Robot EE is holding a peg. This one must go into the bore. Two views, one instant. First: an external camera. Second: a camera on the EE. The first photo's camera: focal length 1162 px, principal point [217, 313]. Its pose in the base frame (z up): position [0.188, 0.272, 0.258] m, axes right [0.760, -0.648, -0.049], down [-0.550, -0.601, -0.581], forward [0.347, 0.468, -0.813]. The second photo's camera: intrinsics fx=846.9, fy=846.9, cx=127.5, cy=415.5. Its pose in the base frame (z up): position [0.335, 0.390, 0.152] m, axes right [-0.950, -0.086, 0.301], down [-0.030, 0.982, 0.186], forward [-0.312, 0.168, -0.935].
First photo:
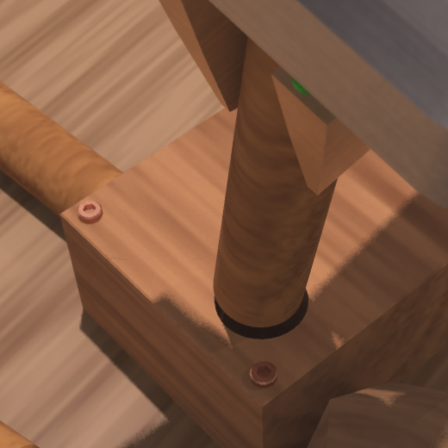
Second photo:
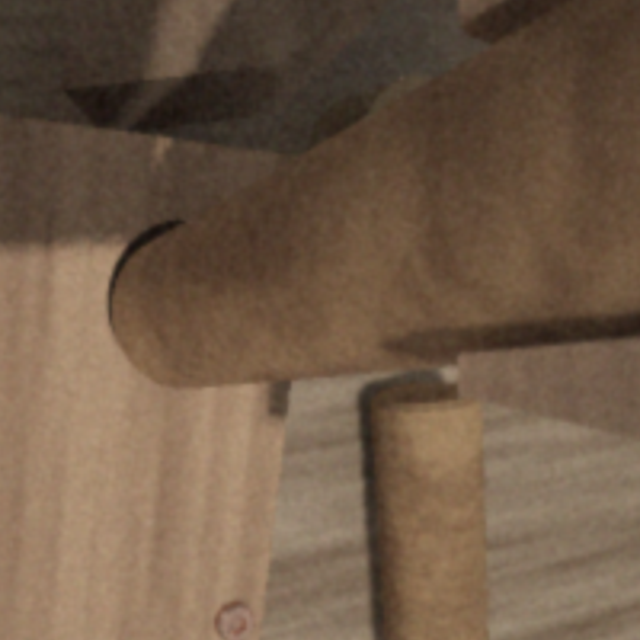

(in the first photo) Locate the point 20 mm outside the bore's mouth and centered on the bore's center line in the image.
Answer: [259, 246]
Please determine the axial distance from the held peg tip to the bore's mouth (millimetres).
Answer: 2 mm
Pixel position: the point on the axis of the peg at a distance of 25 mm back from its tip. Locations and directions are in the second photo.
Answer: [266, 287]
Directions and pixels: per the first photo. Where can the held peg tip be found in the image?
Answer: [257, 289]
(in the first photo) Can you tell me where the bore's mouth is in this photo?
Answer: [261, 300]
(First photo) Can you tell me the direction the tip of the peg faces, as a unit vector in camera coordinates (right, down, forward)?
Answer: [-0.07, 0.45, 0.89]
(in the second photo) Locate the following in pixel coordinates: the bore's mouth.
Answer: [181, 299]
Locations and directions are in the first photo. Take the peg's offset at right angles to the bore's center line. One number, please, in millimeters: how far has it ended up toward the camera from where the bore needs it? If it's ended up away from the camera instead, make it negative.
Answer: -2 mm
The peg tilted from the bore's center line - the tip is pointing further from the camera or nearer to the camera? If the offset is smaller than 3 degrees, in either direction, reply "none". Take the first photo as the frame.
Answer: further
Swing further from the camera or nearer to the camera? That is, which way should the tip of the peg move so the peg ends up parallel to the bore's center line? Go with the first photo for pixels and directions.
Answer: nearer
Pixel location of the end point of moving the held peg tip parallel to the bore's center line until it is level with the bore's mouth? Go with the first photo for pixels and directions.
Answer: [258, 294]
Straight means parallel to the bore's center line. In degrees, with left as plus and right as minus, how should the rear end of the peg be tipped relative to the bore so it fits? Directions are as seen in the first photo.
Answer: +7°
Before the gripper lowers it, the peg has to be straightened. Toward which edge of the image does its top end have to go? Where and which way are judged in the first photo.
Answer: Left
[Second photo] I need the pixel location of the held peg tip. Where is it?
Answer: [180, 313]
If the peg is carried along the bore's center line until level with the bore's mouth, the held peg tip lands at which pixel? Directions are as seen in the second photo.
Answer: [176, 312]
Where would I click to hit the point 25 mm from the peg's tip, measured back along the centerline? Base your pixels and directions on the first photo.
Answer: [269, 233]
